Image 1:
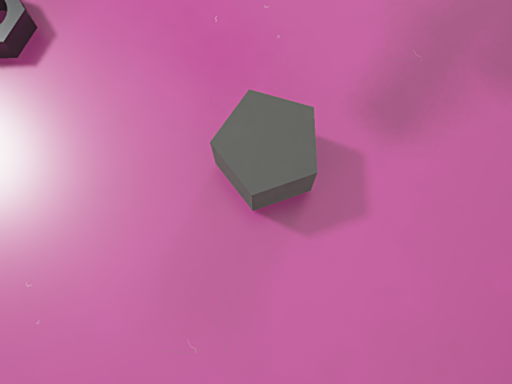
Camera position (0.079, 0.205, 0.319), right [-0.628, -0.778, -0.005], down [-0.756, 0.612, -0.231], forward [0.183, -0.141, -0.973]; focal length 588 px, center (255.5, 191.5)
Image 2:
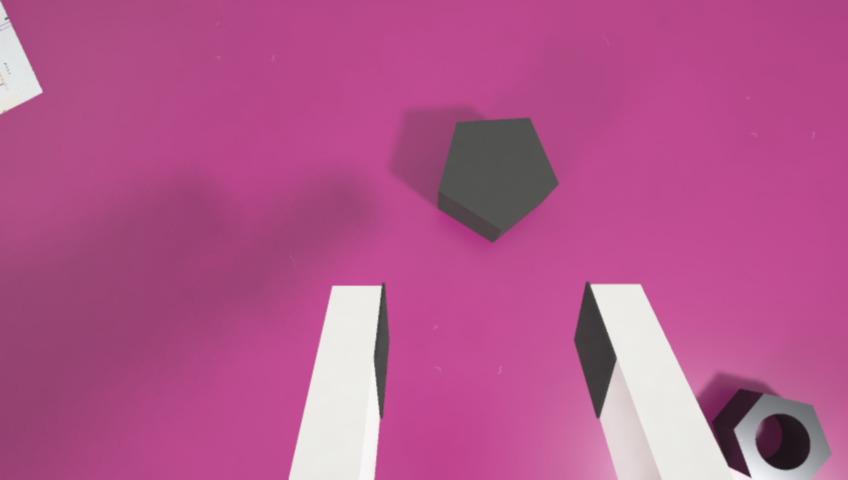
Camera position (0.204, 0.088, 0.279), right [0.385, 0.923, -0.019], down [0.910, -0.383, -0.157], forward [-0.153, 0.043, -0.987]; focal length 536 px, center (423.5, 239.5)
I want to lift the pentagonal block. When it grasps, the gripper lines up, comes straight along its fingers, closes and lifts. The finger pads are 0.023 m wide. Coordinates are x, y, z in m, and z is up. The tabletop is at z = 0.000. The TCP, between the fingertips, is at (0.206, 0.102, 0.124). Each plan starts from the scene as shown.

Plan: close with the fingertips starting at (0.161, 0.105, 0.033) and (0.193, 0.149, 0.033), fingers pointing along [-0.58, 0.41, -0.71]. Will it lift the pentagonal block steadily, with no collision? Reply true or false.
false

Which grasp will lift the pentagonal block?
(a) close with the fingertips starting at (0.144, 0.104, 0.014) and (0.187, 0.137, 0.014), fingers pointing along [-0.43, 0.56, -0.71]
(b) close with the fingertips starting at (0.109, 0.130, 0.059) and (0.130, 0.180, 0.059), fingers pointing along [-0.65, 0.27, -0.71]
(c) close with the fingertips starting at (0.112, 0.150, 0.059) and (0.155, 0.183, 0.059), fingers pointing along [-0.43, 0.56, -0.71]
(a)

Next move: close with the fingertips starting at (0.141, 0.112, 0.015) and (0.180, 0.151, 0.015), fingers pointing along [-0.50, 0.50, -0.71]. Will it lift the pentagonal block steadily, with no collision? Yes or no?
Yes

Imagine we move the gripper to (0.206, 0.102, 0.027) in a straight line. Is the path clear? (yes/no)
yes

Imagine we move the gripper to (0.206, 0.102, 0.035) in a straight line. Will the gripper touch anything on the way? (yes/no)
no

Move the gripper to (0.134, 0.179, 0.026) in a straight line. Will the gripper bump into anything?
Yes.
